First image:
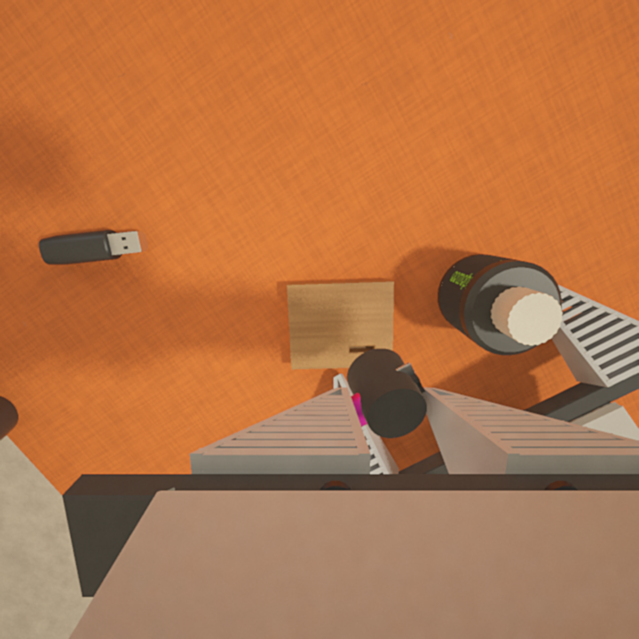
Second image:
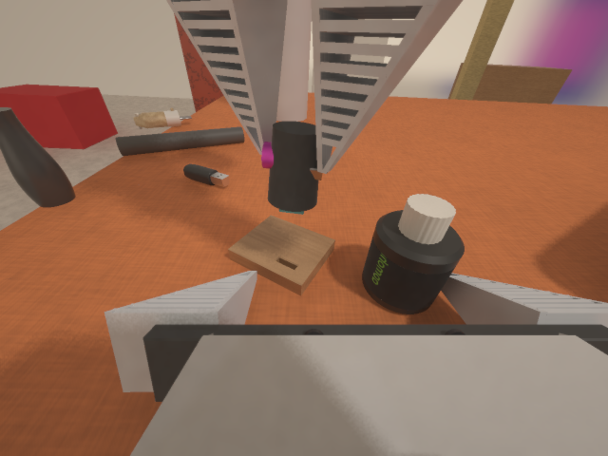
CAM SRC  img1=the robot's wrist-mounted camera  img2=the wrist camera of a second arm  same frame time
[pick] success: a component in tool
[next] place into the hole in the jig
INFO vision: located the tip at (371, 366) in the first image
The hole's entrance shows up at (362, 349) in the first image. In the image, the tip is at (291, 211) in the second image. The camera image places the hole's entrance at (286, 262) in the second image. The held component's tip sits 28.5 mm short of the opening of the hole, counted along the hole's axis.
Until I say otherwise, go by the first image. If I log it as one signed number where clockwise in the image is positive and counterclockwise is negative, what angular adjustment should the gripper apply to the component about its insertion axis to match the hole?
26°

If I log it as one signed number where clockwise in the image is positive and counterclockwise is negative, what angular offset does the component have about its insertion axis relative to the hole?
-26°

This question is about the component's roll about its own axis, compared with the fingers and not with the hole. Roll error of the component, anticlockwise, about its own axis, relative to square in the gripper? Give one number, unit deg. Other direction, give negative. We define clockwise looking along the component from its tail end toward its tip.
27

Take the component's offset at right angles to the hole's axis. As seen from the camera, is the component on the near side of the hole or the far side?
near

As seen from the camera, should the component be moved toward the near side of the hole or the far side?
far

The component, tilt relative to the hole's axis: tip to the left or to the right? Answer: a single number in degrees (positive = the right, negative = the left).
-3
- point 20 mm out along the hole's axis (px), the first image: (367, 366)
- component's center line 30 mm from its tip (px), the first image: (393, 406)
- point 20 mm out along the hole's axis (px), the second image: (286, 230)
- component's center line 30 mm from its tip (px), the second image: (296, 140)
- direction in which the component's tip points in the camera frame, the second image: [-0.09, 0.77, 0.63]
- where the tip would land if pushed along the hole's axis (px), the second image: (291, 259)
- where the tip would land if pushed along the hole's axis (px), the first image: (362, 342)

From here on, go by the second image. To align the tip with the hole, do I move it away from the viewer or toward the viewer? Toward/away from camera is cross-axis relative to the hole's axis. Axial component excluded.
toward

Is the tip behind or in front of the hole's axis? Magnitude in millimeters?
behind, 2.6 mm
